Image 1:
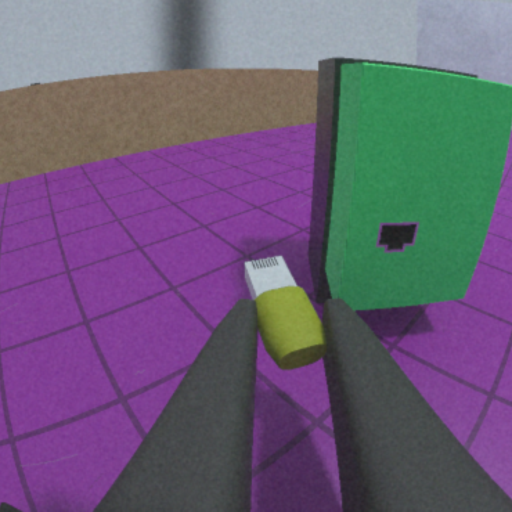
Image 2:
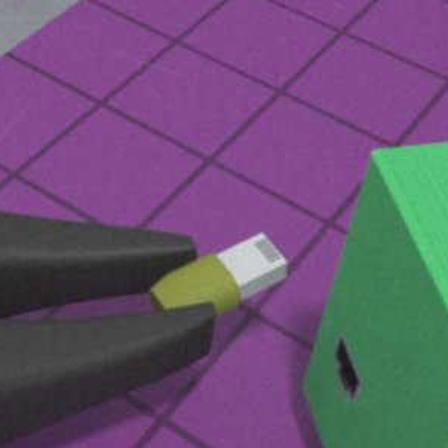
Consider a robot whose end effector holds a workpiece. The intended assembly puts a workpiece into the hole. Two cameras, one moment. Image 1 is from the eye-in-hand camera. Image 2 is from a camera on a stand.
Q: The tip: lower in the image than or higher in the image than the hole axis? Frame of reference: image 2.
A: Higher

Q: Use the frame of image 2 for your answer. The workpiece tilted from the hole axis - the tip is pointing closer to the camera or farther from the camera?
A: Farther

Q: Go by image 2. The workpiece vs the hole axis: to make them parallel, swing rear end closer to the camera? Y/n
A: No

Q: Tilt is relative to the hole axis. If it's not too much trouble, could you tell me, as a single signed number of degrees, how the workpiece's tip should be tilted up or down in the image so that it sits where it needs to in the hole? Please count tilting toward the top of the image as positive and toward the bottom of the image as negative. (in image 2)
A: -18.5°

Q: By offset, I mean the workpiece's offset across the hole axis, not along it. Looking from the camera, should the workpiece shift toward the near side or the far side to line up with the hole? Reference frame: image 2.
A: Near side
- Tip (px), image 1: (262, 266)
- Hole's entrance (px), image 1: (397, 234)
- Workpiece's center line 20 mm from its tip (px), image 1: (283, 314)
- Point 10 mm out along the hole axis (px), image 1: (408, 250)
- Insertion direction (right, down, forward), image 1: [-0.01, -0.34, 0.94]
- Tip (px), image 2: (274, 255)
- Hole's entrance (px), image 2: (347, 368)
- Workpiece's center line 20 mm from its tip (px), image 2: (209, 287)
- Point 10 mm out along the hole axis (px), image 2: (305, 374)
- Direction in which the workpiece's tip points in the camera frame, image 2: [0.87, -0.42, 0.26]
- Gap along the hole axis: 3.4 mm
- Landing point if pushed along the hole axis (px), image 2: (287, 253)
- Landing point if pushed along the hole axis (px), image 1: (263, 260)

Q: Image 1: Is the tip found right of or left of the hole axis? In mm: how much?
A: 43.8 mm left

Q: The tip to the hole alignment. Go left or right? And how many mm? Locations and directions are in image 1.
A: 43.8 mm right

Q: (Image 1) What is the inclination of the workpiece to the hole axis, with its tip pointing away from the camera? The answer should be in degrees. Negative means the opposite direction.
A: -13.0

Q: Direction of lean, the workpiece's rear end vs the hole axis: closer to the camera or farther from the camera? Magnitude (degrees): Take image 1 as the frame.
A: 13.0° farther
